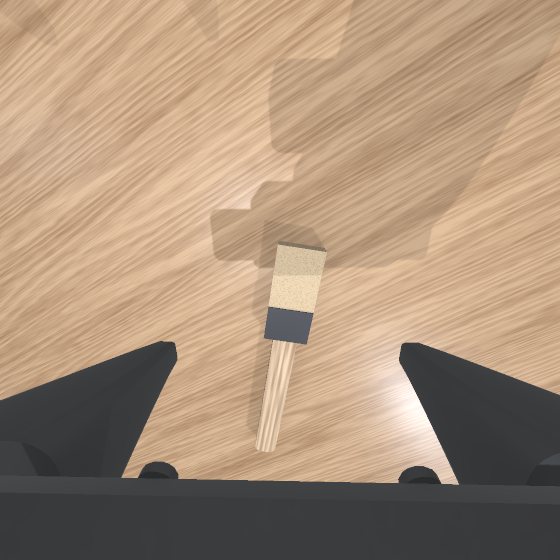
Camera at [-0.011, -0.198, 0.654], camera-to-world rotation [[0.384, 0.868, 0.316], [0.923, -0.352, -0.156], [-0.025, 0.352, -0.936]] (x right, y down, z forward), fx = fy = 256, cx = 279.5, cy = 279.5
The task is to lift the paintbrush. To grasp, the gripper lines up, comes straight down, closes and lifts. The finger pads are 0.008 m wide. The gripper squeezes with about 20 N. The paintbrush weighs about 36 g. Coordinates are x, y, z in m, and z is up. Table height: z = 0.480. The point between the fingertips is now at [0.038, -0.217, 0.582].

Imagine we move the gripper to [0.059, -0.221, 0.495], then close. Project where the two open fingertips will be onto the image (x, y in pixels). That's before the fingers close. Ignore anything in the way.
[239, 298] and [349, 298]

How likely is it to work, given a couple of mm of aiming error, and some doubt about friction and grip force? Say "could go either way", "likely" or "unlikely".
unlikely

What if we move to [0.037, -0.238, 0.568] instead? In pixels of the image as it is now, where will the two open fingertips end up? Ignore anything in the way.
[145, 343] and [333, 344]

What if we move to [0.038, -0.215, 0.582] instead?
[181, 349] and [405, 350]

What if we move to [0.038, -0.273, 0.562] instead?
[88, 361] and [255, 362]

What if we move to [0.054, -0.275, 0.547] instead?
[124, 367] and [267, 368]

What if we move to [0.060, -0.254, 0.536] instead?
[173, 351] and [307, 352]

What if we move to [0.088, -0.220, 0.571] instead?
[237, 424] and [409, 427]

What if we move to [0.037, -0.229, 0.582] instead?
[145, 358] and [364, 359]

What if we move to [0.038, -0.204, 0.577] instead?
[215, 329] and [431, 330]
